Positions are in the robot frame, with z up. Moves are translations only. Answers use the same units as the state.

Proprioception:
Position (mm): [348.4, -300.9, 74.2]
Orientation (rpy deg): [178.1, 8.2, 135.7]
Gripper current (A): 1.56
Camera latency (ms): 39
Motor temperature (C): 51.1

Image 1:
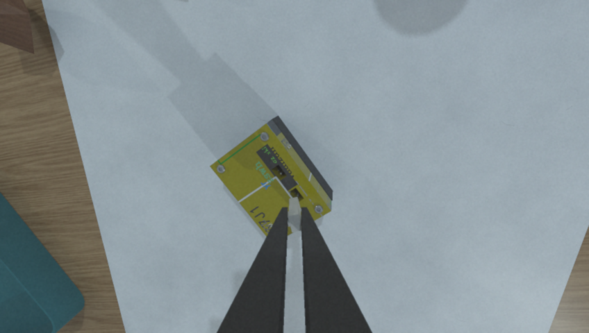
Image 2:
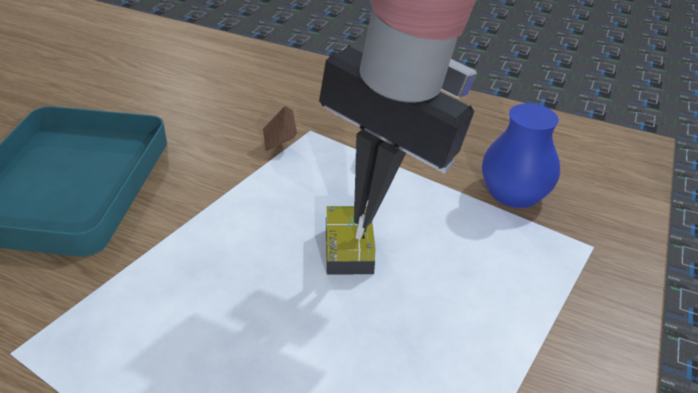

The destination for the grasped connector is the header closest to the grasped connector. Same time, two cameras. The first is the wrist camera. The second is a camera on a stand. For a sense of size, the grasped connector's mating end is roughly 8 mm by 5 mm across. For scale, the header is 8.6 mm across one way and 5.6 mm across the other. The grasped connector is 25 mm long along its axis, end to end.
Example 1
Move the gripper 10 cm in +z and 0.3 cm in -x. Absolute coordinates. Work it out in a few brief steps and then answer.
Now at [348.4, -300.9, 74.2]
Move by [-3.0, 0.0, 100.0]
x: 348.4 - 3.0 = 345.4
y: -300.9 + 0.0 = -300.9
z: 74.2 + 100.0 = 174.2
=> [345.4, -300.9, 174.2]
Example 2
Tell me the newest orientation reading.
[178.1, 8.2, 135.7]
